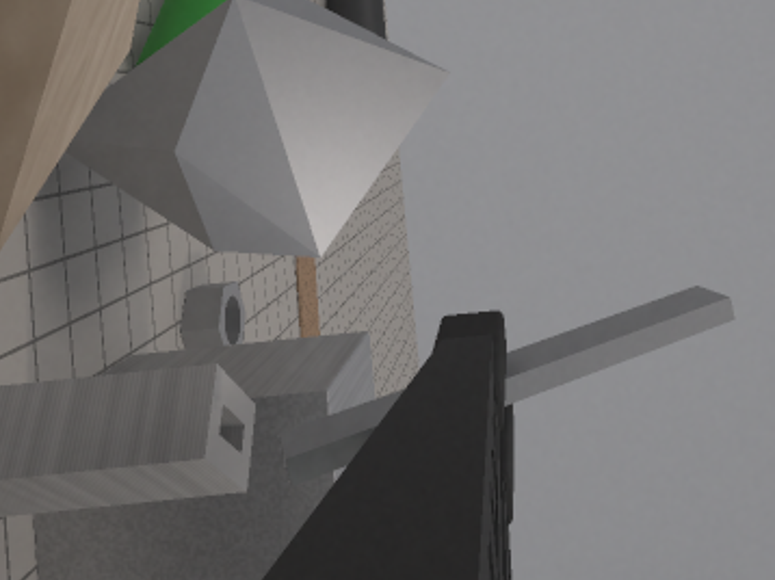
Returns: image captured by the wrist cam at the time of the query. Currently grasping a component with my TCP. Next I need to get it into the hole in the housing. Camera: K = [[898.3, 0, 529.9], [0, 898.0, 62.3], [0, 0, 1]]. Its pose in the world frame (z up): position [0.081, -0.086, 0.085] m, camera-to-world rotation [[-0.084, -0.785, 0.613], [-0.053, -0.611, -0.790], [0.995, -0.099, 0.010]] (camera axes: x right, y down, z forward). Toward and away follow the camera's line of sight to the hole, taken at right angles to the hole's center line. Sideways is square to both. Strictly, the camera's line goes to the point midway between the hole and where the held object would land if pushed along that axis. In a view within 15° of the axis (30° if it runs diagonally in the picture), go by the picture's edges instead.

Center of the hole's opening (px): [232, 429]
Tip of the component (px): [283, 459]
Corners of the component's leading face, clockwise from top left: [277, 433], [284, 459], [290, 486], [282, 459]
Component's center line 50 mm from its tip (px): [642, 328]
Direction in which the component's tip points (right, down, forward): [-0.91, 0.21, -0.36]
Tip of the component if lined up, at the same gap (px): [302, 422]
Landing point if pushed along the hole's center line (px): [208, 467]
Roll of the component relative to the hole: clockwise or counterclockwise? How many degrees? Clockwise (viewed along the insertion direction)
Counterclockwise, 39°
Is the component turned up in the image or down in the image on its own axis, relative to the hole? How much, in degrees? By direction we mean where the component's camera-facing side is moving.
Down, 39°
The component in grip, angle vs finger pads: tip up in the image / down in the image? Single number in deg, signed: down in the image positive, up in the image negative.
6
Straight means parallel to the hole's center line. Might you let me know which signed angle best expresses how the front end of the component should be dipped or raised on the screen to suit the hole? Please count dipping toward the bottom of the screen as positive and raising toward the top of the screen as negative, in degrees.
-14°
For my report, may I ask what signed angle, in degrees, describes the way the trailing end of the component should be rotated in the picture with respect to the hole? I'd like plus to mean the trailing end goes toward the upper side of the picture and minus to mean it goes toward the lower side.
-14°
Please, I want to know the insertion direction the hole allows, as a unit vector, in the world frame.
[0.00, 0.00, -1.00]
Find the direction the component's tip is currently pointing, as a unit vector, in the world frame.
[-0.31, 0.21, -0.93]
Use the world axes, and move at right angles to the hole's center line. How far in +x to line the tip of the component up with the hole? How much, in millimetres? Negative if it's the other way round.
6
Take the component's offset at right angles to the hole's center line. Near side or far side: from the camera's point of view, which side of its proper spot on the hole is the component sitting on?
Near side
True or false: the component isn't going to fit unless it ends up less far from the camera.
False
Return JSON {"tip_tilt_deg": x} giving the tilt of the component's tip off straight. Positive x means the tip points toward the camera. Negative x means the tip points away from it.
{"tip_tilt_deg": 17}
